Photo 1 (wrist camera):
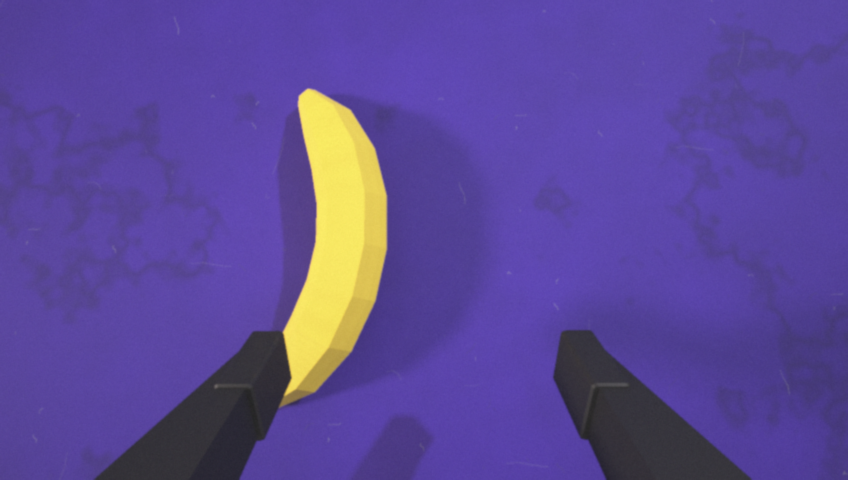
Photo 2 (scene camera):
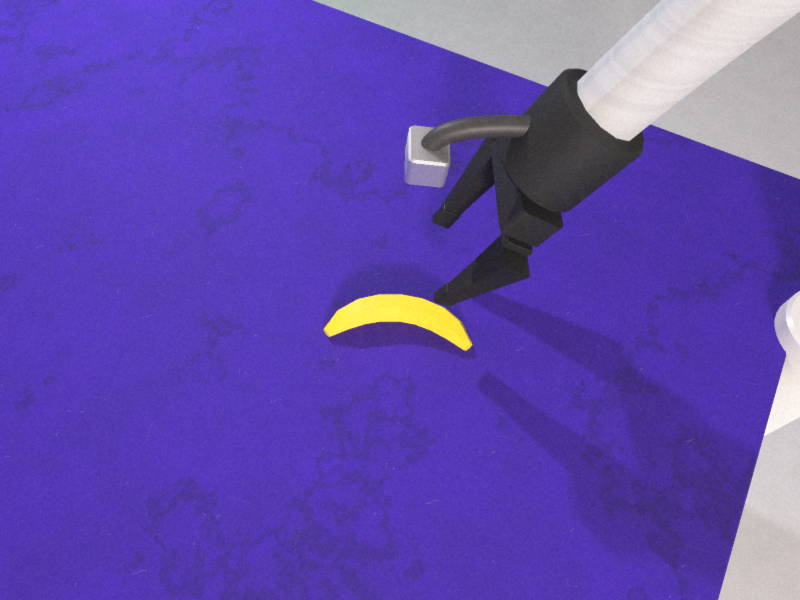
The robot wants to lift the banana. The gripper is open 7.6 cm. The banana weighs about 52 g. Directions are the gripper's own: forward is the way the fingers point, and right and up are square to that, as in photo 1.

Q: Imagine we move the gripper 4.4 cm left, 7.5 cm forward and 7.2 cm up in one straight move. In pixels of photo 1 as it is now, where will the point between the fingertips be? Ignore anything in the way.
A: (311, 83)

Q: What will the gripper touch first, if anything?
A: Nothing
